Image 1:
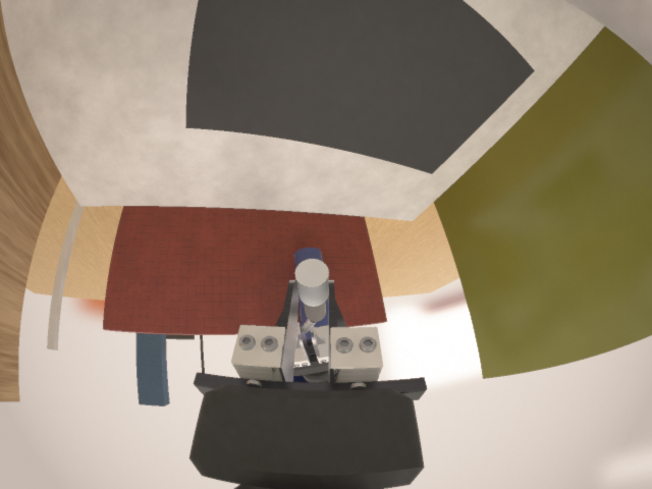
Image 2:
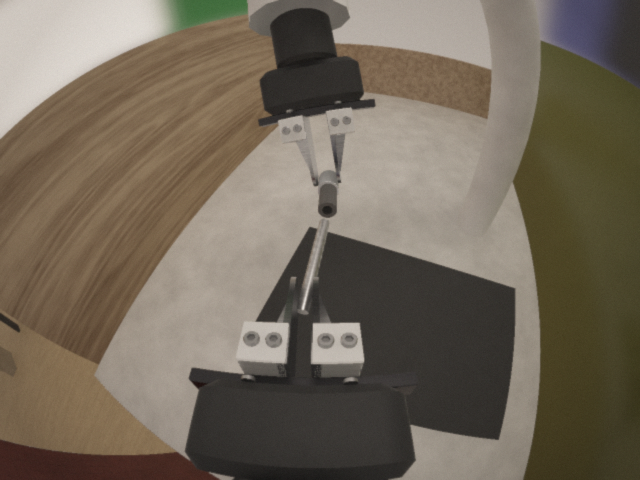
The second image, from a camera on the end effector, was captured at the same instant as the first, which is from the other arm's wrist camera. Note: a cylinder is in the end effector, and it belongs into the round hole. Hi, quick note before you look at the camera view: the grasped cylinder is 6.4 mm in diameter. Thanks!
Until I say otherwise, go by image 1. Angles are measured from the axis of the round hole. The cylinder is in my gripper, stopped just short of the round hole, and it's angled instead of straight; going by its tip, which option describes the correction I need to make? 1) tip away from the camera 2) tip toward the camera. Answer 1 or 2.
1

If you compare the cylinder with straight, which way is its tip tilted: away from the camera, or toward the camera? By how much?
Toward the camera, 12 degrees

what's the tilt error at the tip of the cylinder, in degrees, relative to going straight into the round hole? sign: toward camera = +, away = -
+12°

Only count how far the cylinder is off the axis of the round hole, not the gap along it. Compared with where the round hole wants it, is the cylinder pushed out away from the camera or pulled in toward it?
Pushed out

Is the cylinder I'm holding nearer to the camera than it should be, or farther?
It's farther than it should be.

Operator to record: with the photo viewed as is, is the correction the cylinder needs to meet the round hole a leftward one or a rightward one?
Rightward

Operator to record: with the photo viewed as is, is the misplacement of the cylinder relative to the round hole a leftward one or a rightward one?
Leftward

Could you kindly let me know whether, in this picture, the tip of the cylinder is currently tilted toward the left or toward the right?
The tip is tilted toward the right.

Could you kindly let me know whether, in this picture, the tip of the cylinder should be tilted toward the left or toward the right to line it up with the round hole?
The tip should be tilted toward the left.

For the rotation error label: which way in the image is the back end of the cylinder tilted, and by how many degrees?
Left, 9°
